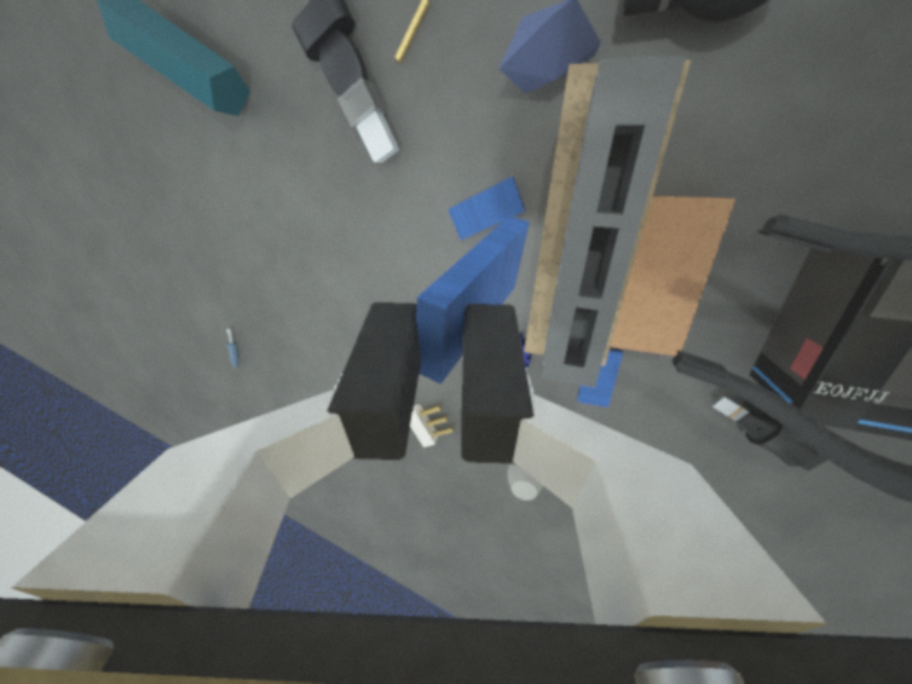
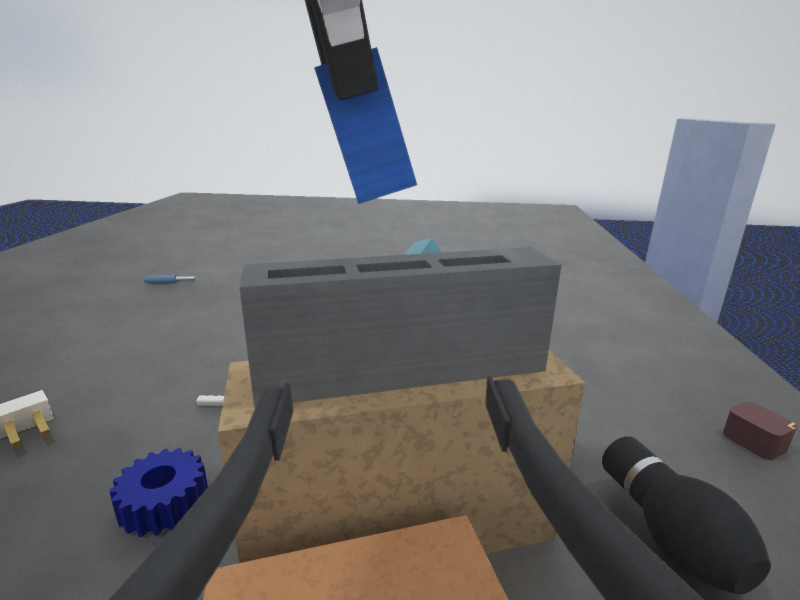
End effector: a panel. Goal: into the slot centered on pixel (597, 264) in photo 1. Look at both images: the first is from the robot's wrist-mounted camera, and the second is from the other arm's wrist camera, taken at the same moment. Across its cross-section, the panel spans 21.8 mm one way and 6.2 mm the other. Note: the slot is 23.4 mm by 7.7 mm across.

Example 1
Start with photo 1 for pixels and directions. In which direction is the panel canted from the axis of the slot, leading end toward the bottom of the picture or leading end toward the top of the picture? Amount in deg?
15° up

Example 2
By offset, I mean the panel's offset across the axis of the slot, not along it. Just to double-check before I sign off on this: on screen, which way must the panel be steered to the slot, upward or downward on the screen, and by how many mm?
Downward, 4.9 mm

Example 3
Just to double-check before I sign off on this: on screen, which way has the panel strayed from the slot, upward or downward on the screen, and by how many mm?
Upward, 4.9 mm

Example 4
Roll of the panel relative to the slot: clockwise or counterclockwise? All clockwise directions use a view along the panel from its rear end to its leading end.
clockwise

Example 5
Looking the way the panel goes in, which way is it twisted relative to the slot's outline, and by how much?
Clockwise, 8°

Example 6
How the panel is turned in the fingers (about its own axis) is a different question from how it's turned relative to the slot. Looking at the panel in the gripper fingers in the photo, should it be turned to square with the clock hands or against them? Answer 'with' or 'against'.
against

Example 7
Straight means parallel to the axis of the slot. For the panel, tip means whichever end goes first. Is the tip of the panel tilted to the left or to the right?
The tip is tilted to the right.

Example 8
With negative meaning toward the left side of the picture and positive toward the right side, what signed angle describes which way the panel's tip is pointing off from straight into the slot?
+13°
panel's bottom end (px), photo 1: (512, 254)
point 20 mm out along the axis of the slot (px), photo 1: (603, 278)
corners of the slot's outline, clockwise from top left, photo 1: (593, 226), (619, 228), (601, 299), (578, 296)
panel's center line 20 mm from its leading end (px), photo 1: (483, 285)
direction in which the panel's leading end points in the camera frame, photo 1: [0.48, -0.58, 0.65]
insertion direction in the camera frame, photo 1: [0.29, -0.40, 0.87]
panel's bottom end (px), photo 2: (387, 194)
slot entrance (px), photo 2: (394, 266)
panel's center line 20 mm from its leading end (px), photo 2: (370, 138)
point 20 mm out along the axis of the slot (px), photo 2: (394, 203)
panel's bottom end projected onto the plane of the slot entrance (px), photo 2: (387, 243)
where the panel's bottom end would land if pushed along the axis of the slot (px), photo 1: (519, 245)

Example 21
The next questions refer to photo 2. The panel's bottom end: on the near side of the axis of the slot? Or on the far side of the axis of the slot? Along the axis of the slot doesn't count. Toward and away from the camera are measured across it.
far side

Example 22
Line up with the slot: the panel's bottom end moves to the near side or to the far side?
near side
